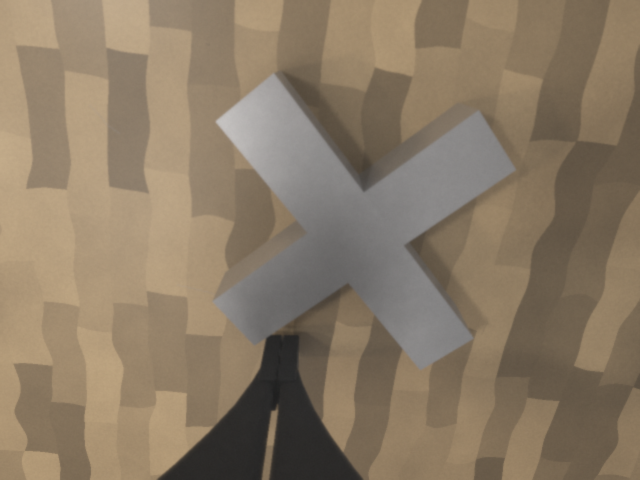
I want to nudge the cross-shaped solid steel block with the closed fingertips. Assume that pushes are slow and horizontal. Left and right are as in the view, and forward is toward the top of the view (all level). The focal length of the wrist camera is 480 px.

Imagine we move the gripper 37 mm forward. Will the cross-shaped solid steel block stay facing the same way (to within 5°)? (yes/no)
no

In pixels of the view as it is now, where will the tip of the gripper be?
(278, 241)

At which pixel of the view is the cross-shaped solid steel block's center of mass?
(353, 227)
